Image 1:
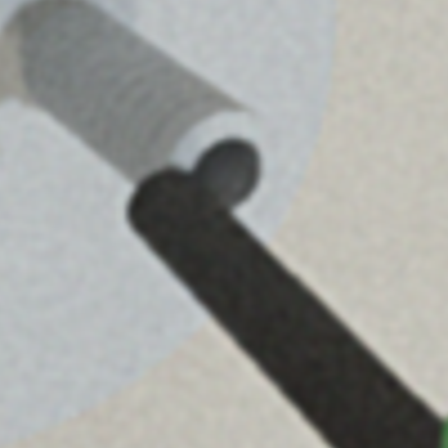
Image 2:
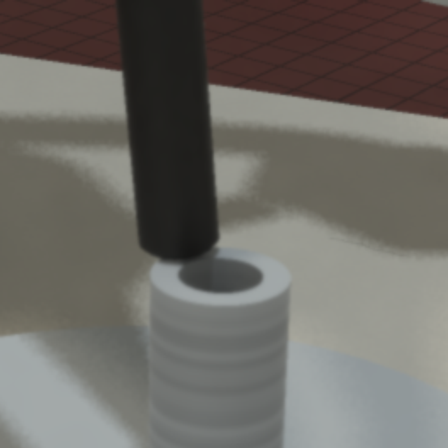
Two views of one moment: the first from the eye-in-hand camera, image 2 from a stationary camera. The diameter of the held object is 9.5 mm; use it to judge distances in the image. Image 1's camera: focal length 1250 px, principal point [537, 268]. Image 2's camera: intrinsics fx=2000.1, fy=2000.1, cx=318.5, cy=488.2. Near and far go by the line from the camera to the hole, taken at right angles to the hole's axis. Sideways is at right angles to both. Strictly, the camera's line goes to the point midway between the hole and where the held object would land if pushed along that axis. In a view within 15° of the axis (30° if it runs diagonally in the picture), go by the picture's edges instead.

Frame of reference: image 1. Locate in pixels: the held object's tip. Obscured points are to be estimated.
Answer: [162, 201]

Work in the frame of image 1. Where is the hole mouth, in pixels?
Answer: [226, 175]

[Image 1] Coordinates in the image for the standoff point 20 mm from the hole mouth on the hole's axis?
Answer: [320, 246]

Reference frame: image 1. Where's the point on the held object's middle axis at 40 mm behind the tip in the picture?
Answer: [355, 402]

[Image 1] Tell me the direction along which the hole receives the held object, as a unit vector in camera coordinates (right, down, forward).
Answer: [-0.66, -0.43, 0.61]

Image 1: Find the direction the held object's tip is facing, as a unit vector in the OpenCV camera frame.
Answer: [-0.64, -0.51, 0.57]

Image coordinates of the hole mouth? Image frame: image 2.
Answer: [220, 275]

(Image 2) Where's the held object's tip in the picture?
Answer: [179, 245]

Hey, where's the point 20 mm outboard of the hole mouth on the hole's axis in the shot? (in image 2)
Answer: [225, 108]

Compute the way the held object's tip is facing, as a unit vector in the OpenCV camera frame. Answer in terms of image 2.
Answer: [0.04, 0.85, 0.53]

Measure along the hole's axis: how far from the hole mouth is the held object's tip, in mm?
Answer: 1 mm

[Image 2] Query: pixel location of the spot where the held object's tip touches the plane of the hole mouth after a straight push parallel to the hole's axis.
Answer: [179, 249]

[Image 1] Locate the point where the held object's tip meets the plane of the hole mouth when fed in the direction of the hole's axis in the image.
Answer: [159, 199]

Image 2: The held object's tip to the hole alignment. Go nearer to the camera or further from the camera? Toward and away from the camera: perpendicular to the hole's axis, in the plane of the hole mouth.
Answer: nearer

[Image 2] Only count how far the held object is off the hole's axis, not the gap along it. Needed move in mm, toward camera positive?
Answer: 7 mm

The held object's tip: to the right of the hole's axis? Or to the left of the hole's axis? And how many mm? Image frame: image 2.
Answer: left, 5 mm

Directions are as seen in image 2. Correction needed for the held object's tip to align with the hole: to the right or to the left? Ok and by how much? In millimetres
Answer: right, 5 mm

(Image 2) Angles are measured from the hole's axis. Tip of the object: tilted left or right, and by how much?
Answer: Right by 5°

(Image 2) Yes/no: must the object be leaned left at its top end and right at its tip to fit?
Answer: no

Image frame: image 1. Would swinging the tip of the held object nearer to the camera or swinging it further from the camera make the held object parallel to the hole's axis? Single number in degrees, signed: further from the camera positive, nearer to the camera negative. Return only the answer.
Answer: 3

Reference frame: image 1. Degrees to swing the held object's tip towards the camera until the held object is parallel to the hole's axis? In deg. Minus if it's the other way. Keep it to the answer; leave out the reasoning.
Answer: -3
